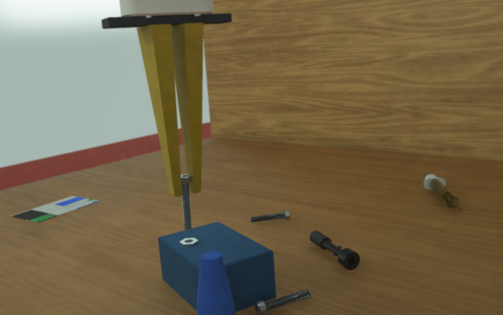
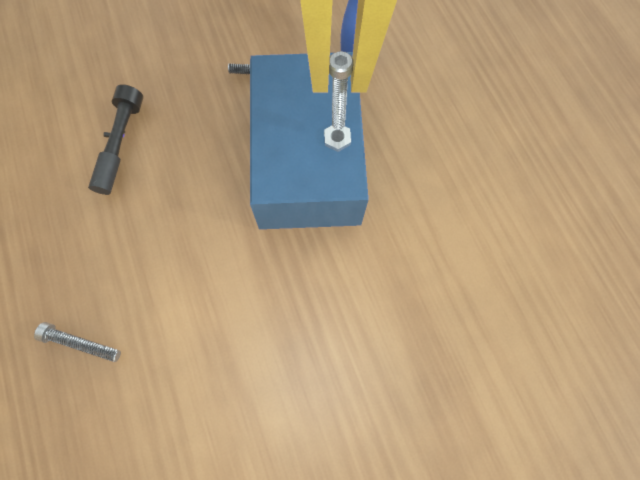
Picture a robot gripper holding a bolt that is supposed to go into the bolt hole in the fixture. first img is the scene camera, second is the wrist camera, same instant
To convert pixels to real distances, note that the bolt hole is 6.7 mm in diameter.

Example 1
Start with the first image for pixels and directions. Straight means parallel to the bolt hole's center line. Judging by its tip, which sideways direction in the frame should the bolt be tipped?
Right
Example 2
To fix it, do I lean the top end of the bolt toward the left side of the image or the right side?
Left side
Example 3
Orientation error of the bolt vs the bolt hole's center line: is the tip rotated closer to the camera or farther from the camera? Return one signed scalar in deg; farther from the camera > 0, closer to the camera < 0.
1.1
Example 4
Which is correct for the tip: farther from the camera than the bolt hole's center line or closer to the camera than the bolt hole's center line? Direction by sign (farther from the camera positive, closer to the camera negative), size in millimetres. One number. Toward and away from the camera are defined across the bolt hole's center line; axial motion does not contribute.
0
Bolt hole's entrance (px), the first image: (188, 241)
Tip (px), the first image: (187, 229)
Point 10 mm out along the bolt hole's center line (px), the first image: (187, 228)
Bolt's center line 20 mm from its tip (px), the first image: (186, 203)
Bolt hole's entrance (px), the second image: (337, 135)
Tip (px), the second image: (338, 124)
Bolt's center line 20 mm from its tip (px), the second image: (339, 96)
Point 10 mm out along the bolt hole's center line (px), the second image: (338, 124)
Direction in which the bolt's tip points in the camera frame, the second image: [0.03, 0.33, 0.94]
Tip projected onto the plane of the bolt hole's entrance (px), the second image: (337, 135)
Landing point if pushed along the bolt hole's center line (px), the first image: (189, 241)
